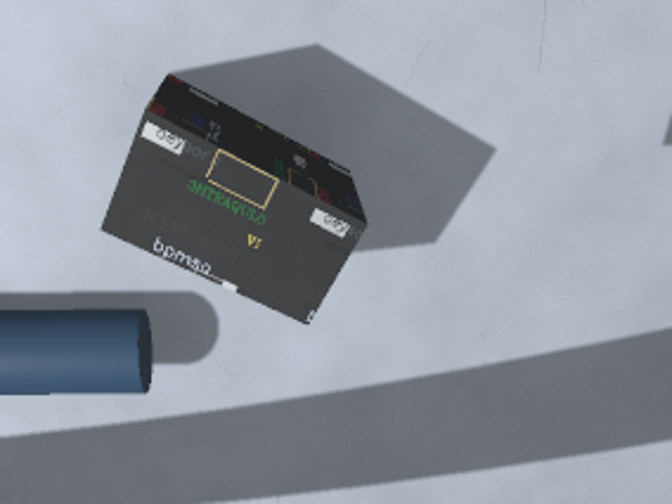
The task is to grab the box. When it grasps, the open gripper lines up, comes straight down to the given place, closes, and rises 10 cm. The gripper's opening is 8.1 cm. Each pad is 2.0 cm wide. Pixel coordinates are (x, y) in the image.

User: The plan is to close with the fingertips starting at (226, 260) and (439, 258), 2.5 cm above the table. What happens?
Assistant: A finger hits the box on the way in.
